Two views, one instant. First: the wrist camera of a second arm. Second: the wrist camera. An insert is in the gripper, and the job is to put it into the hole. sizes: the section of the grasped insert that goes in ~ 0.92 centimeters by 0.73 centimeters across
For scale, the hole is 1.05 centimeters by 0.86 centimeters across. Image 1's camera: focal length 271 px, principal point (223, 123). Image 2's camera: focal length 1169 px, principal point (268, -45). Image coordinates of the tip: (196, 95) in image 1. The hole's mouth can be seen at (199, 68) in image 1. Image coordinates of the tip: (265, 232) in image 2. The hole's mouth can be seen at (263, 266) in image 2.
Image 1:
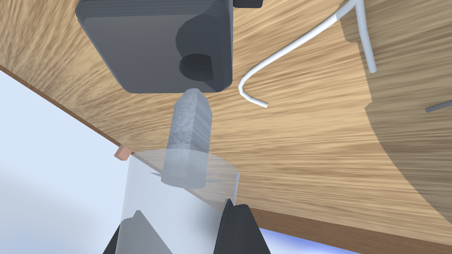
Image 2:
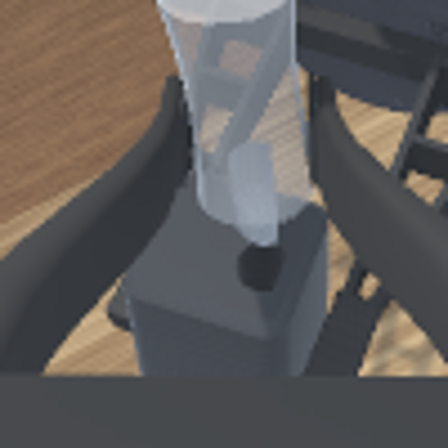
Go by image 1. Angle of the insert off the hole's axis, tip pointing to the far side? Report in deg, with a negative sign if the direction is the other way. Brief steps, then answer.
If it were straight, the insert would be seen about 56° from end-on
It's seen about 58° from end-on
Its tail end leans 58 - 56 = 2° to the far side, so its tip points to the near side
Answer: -2
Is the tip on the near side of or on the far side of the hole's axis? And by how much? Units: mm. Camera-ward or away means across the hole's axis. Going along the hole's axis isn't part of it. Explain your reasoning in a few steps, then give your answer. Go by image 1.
Image 1: tip at (196, 95), hole at (199, 68)
Image 2: tip at (265, 232), hole at (263, 266)
Let g be the gap along the axis, d the offset away from image 1's camera, and s the offset to the right in image 1
s ≈ -0.1 mm
In image 1 it looks 6.1 mm out along the axis: 0.77 g + 0.64 d = 6.1
In image 2 it looks 5.9 mm out along the axis: 0.56 g - 0.69 d - 0.46 s = 5.9
Solving: g = 8.9 mm, d = -1.2 mm
Answer: Near side, 1.2 mm
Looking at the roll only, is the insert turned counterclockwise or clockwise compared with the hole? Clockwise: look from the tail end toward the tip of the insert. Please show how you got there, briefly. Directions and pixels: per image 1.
Across its tip, its midline runs from (188, 96) to (205, 93)
Matched to the hole, that would run from (187, 94) to (206, 95)
So it's rolled about 21° counterclockwise
Answer: Counterclockwise
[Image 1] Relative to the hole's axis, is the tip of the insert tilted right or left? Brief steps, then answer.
Tip at (196, 95)
30 mm back along its center line: (177, 233)
If it were straight, that would be at (184, 233)
The difference has a component of 7.6 px left
At about 5.57 px/mm, that's 7.6 / 5.57 = 1.4 mm
Its tail end leans asin(1.4 / 30) = 3° that way, so its tip points right
Answer: Right
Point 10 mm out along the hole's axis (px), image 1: (196, 101)
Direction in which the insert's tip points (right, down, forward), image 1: [0.08, -0.89, 0.44]
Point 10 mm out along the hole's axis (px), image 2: (262, 234)
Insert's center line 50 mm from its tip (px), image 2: (236, 42)
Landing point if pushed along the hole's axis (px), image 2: (266, 261)
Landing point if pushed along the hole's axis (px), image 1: (199, 65)
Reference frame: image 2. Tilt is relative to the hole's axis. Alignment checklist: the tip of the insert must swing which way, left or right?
left
